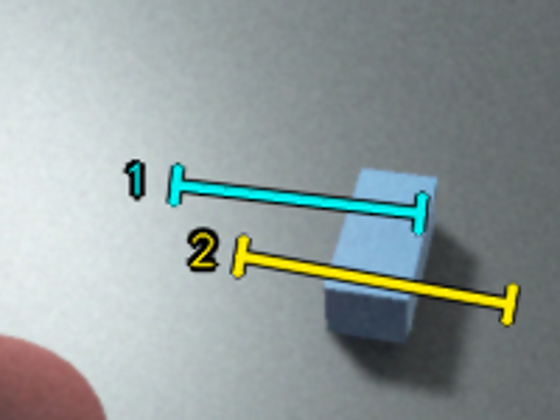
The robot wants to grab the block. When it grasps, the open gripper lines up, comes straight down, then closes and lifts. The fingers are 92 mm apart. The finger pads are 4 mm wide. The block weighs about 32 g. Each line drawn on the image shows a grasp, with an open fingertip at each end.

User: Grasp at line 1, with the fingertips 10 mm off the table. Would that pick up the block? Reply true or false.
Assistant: false
